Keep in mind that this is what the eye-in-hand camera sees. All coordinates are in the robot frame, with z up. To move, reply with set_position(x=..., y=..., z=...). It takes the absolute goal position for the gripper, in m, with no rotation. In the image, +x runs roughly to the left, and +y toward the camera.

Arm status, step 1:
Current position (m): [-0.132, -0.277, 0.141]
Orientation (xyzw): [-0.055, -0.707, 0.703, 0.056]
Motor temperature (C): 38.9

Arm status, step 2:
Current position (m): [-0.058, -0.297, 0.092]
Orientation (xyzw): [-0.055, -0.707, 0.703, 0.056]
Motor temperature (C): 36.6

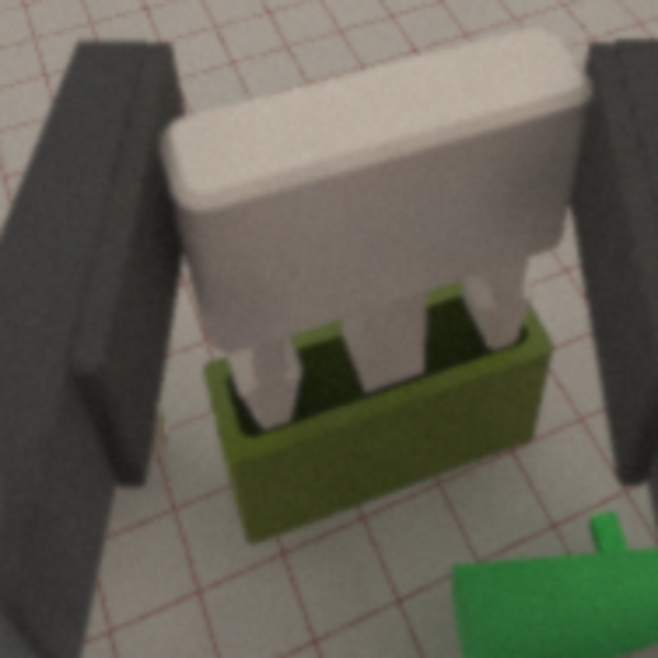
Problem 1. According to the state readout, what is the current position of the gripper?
[-0.058, -0.297, 0.092]
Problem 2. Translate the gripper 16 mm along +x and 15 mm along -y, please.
set_position(x=-0.042, y=-0.312, z=0.092)
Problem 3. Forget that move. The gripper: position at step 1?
[-0.132, -0.277, 0.141]
